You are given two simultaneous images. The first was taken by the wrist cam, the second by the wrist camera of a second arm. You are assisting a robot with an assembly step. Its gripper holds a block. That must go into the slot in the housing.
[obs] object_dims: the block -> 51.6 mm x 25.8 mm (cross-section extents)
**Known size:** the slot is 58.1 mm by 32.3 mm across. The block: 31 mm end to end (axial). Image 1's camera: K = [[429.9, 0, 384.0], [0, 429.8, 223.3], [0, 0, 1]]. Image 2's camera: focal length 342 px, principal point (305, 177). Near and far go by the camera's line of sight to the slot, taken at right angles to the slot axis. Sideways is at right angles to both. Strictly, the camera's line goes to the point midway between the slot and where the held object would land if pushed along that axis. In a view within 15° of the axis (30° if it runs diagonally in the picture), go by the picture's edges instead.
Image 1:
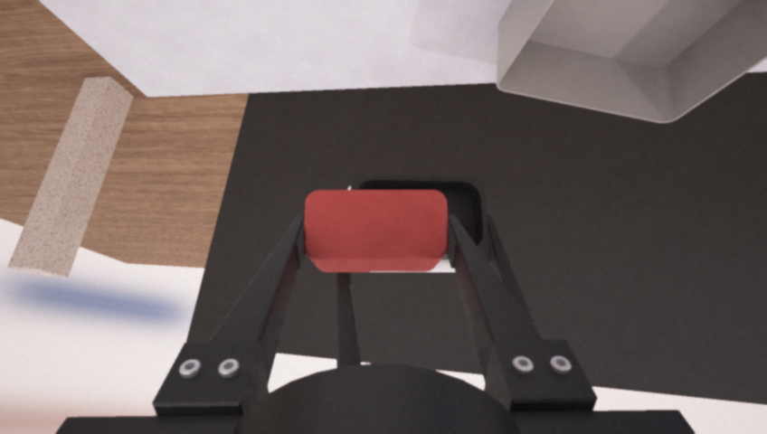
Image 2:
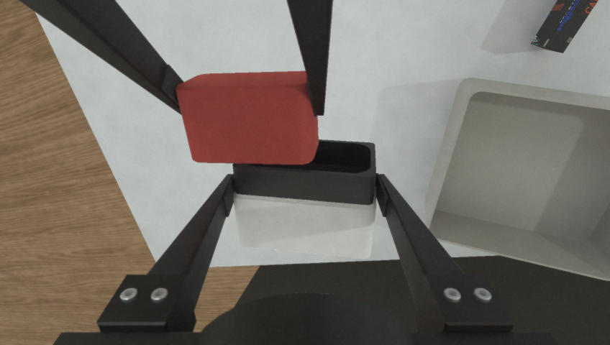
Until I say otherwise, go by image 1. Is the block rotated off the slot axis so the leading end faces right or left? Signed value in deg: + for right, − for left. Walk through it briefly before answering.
Leading end at (376, 242)
30 mm back along its center line: (376, 223)
If it were straight, that would be at (381, 223)
The difference has a component of 4.4 px left
At about 2.78 px/mm, that's 4.4 / 2.78 = 1.6 mm
Its back end leans asin(1.6 / 30) = 3° that way, so its leading end points right
Answer: 3

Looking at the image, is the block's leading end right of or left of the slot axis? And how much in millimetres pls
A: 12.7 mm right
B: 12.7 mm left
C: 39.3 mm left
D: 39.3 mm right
B

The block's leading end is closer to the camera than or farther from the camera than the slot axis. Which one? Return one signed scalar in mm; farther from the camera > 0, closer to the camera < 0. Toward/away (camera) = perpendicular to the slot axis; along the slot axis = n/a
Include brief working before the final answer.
Image 1: leading end at (376, 242), slot at (419, 214)
Image 2: leading end at (257, 151), slot at (307, 153)
Let g be the gap along the axis, d the offset away from image 1's camera, and s the offset to the right in image 1
s ≈ -12.7 mm
In image 1 it looks -19.2 mm out along the axis: 0.32 g + 0.94 d + 0.1 s = -19.2
In image 2 it looks 1.0 mm out along the axis: 0.91 g + 0.36 d - 0.22 s = 1.0
Solving: g = 6.4 mm, d = -21.3 mm
Answer: -21.3
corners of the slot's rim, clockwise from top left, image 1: (355, 179), (479, 181), (484, 249), (354, 248)
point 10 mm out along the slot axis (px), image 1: (422, 207)
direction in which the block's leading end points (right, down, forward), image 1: [-0.02, 0.26, 0.96]
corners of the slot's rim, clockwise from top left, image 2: (257, 137), (370, 144), (371, 174), (237, 164)
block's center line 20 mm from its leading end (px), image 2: (251, 106)
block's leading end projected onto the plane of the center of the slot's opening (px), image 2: (258, 164)
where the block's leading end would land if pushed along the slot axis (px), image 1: (375, 245)

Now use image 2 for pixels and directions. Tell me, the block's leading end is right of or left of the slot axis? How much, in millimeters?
22.7 mm left

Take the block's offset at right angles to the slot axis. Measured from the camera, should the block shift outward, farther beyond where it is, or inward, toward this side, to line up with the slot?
Outward

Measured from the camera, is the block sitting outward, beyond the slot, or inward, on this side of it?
Inward
